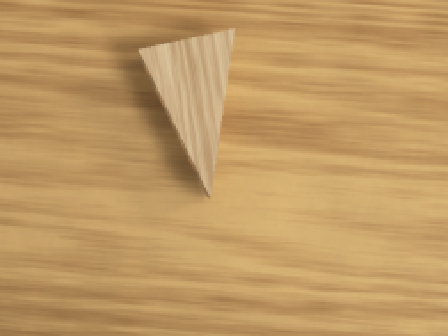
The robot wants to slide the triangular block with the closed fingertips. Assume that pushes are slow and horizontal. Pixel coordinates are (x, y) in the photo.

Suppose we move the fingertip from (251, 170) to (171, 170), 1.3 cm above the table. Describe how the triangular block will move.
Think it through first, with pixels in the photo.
In the photo, it goes mostly left.
The center of mass is at (193, 98).
The push's line passes below the center of mass.
Pushing left, below the center of mass, turns it clockwise.
Answer: It slides, and turns clockwise by about 35° (seen from above).
